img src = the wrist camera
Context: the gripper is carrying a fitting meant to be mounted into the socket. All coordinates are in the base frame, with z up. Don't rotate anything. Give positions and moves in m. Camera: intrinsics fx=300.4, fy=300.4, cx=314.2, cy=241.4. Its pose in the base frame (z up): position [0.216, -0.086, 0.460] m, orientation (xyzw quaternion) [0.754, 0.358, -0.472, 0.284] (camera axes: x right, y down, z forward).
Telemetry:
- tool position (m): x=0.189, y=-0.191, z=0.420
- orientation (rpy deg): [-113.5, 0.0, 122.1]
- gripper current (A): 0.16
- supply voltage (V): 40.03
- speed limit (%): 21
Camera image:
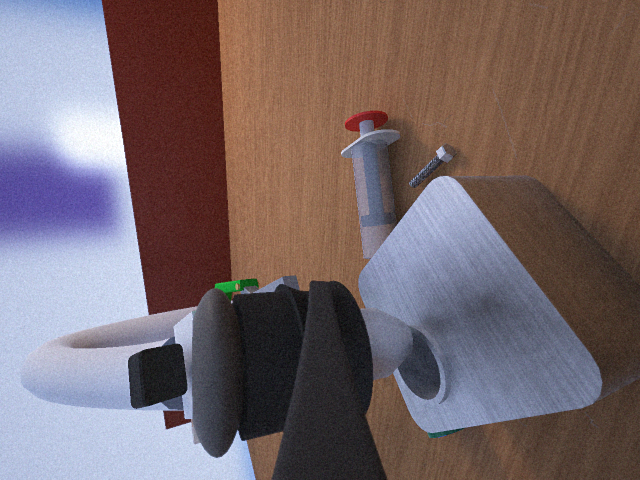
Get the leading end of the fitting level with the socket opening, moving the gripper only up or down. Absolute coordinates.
x=0.189, y=-0.191, z=0.415
